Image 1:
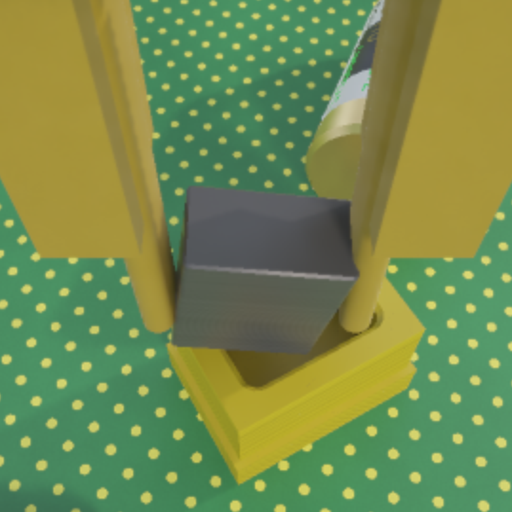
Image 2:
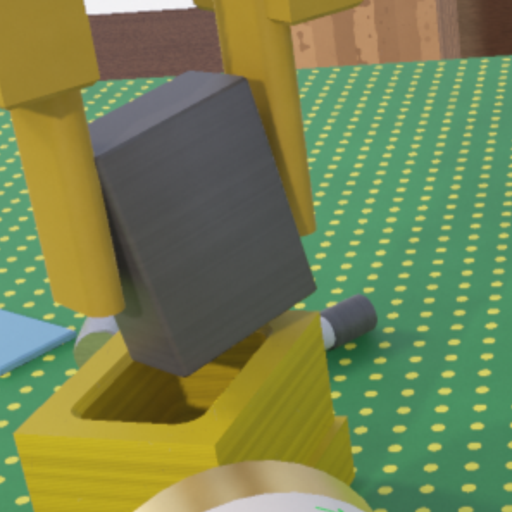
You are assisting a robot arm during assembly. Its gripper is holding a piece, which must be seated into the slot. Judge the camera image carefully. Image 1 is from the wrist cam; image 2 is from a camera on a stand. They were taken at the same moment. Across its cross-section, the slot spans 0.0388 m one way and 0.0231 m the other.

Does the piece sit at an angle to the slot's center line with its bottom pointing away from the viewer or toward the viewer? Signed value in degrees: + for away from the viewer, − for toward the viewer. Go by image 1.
4
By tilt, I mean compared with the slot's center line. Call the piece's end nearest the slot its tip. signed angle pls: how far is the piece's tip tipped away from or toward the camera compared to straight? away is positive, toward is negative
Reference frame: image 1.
+4°
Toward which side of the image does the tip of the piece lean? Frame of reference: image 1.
Left
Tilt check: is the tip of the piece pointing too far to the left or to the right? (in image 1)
left
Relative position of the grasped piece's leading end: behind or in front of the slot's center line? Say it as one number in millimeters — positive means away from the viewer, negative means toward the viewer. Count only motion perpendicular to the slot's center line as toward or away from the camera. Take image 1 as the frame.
-2
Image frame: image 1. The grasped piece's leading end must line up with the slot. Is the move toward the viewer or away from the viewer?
away
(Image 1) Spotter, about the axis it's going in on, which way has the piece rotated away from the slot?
Clockwise
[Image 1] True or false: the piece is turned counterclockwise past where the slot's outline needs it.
False
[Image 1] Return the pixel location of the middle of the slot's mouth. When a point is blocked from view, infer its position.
[294, 317]
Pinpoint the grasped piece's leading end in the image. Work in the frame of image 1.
[241, 316]
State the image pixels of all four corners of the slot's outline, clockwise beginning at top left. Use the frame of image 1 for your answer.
[205, 316], [334, 252], [383, 319], [250, 390]
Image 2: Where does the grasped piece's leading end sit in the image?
[226, 325]
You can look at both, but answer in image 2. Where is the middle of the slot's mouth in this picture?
[176, 368]
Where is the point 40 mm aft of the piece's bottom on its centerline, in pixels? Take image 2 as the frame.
[152, 130]
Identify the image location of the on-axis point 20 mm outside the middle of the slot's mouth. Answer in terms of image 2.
[156, 268]
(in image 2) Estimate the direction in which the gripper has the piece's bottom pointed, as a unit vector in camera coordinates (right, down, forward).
[0.24, 0.81, 0.54]
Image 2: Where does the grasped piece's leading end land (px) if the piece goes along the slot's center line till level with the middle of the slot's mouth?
[228, 340]
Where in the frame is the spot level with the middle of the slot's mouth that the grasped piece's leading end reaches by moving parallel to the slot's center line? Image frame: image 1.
[241, 322]
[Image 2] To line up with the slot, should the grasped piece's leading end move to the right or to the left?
left
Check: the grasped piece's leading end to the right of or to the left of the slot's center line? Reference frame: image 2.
right
